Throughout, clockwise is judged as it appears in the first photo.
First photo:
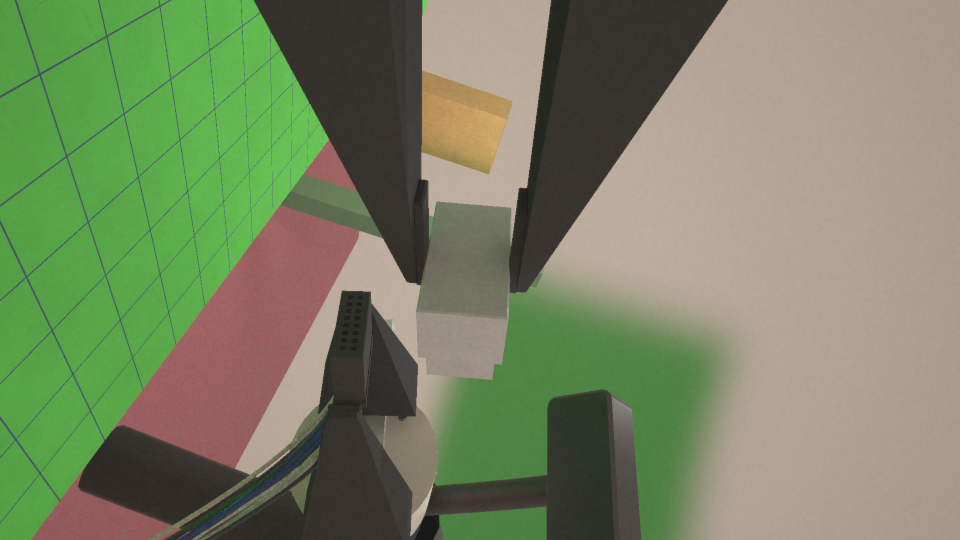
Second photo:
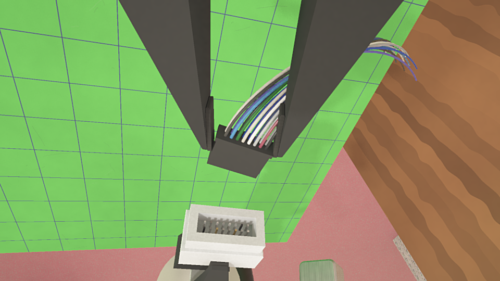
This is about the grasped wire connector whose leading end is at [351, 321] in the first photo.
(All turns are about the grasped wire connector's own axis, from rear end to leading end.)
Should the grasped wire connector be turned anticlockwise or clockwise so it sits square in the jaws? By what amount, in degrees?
Clockwise, 1.2°
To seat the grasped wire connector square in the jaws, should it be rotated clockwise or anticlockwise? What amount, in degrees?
Clockwise, 1.2°
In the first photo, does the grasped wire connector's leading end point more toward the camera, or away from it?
Toward
